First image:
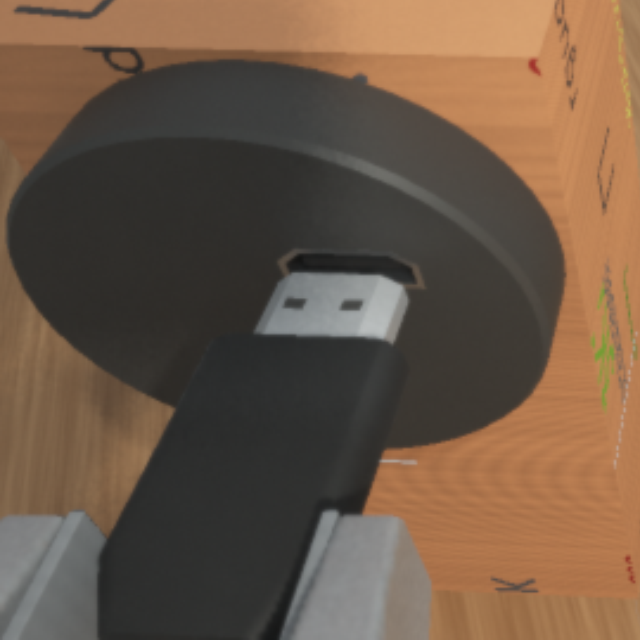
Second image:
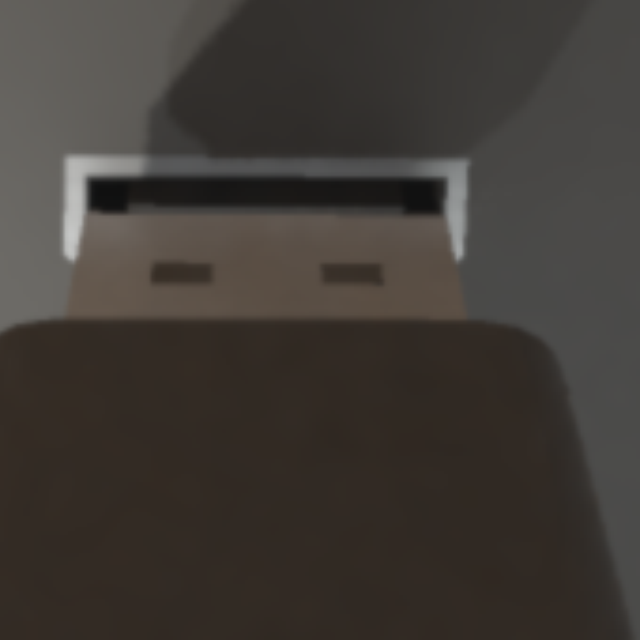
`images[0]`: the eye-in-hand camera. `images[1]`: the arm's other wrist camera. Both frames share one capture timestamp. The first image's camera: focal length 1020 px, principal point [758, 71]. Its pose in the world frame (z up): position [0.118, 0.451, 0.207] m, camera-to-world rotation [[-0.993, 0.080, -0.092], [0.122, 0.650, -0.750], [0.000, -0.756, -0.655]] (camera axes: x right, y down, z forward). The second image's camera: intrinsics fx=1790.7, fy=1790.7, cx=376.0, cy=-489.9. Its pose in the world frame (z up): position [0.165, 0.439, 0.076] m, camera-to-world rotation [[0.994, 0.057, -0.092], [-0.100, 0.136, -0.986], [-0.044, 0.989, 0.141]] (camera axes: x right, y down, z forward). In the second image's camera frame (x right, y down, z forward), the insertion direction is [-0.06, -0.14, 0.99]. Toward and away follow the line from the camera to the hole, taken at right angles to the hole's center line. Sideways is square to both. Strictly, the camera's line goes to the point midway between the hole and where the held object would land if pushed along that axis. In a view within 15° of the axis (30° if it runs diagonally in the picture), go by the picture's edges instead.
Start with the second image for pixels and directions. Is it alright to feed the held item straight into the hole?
Yes. It's lined up and straight, so slide it straight in.
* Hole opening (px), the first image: [349, 268]
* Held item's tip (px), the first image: [342, 284]
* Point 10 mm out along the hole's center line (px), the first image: [317, 344]
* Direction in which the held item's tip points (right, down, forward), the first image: [0.04, -0.65, 0.76]
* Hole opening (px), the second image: [265, 233]
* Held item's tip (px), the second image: [265, 265]
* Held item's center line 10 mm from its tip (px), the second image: [265, 433]
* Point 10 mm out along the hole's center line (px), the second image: [266, 389]
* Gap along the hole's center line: 2.3 mm
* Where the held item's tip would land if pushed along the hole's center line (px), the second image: [264, 233]
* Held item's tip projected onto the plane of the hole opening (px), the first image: [349, 268]

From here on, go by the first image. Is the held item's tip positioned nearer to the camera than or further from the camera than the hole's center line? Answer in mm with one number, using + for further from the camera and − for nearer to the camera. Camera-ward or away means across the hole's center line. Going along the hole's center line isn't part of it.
0.0
